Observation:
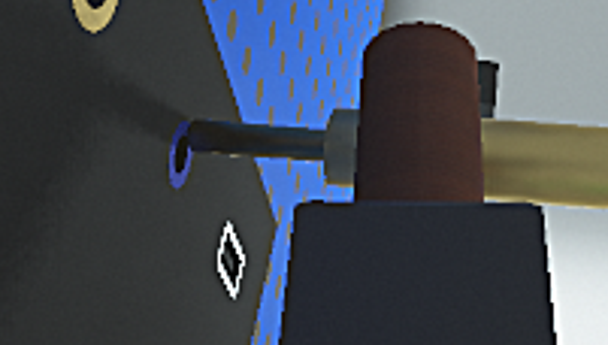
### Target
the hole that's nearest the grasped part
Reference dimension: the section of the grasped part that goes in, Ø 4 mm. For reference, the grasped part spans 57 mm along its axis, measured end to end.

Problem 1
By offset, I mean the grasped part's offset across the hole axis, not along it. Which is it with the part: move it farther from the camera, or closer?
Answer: Move it closer to the camera, 2 mm.
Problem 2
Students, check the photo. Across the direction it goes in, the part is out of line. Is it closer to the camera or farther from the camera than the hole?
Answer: Farther
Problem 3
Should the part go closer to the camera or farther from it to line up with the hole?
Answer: Closer
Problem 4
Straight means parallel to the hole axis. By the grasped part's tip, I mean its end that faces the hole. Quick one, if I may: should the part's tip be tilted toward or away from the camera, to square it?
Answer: Toward
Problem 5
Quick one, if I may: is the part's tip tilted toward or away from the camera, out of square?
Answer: Away
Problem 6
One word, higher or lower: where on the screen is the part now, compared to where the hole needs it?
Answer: higher
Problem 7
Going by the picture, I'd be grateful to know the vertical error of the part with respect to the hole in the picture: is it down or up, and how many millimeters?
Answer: Up, 2 mm
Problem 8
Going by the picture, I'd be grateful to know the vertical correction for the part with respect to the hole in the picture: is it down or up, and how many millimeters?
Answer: Down, 2 mm
